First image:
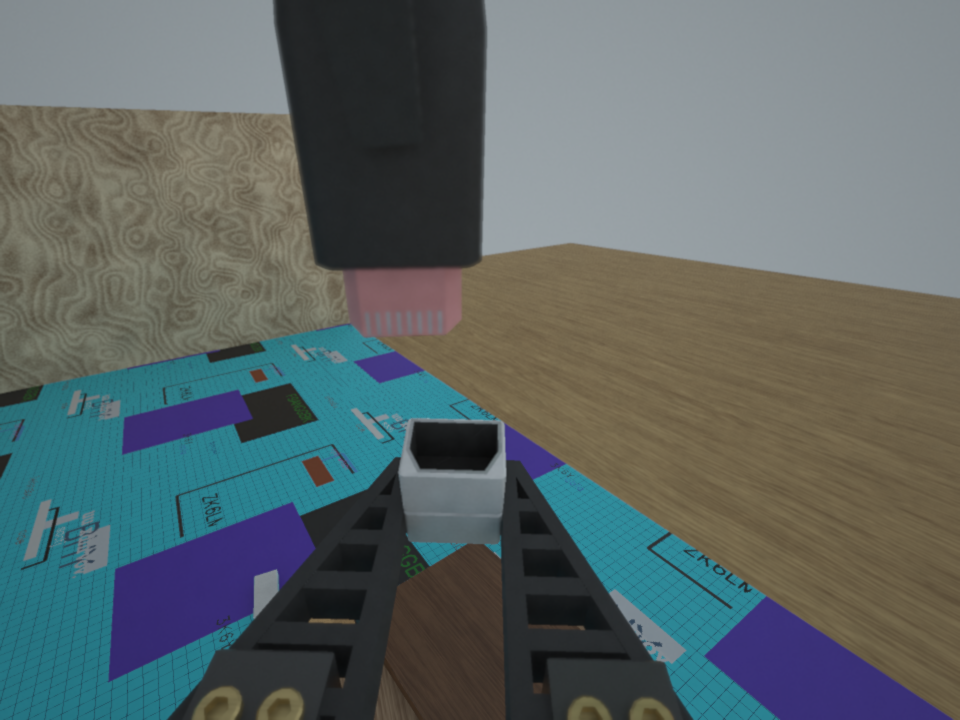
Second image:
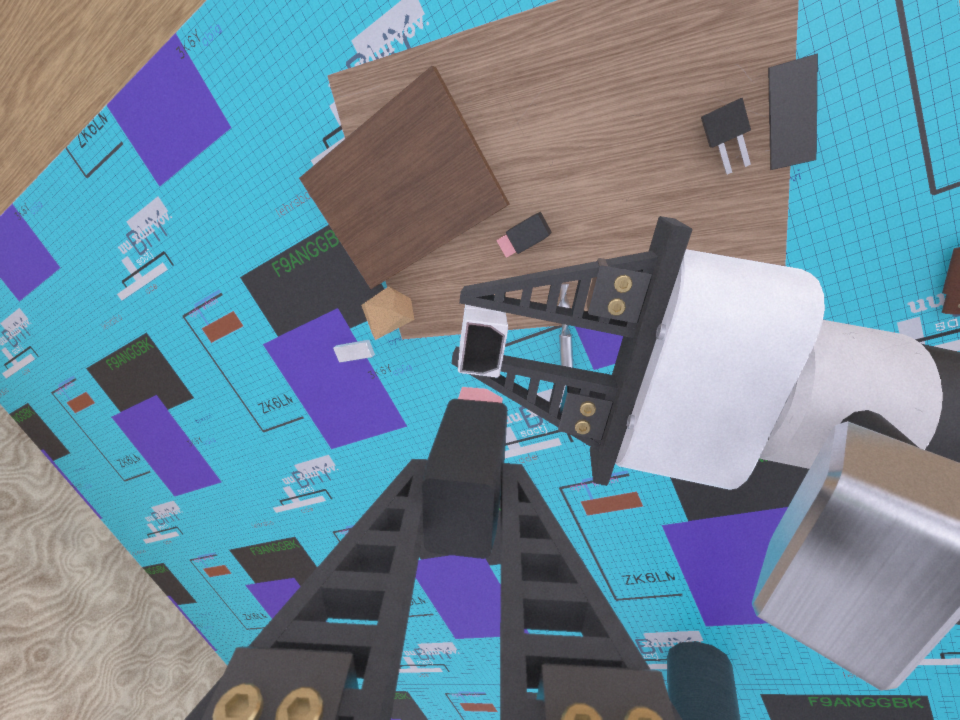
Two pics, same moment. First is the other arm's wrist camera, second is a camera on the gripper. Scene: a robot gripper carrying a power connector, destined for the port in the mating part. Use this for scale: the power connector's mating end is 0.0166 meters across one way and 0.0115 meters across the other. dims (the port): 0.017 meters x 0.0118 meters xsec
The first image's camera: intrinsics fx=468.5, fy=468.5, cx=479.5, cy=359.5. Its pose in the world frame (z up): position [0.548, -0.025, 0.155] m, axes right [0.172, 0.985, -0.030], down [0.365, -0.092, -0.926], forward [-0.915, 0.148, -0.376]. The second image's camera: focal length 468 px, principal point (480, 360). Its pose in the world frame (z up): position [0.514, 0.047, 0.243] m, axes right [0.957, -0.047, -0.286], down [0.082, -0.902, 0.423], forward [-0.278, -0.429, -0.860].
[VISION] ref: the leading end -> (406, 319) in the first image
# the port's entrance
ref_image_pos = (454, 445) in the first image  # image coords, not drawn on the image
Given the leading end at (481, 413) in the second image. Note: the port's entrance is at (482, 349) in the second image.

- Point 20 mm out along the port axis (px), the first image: (452, 365)
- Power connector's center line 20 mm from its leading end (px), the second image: (472, 455)
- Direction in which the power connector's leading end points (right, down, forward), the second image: [0.12, -0.41, 0.90]
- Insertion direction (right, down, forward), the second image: [-0.01, -0.43, 0.90]
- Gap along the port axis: 29.3 mm
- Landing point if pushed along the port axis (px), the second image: (480, 368)
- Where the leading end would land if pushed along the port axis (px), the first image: (418, 445)
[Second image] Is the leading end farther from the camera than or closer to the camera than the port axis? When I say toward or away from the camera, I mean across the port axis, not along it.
Farther
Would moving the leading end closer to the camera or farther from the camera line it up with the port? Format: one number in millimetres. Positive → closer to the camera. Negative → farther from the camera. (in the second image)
+6.9
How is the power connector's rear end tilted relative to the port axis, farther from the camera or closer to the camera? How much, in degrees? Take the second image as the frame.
1.1° closer
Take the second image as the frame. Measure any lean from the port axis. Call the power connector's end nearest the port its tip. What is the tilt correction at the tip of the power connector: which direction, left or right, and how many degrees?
Left, 7.6°
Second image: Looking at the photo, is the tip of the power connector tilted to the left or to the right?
To the right.
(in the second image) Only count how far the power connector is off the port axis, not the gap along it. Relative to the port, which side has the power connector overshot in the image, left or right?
Left
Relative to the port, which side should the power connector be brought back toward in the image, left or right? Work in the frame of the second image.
Right
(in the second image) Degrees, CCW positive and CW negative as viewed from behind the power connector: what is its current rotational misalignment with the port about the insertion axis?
6.6°
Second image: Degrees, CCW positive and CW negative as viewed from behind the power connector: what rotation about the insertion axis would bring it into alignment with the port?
-6.6°
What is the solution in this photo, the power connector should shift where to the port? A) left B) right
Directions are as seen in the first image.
B
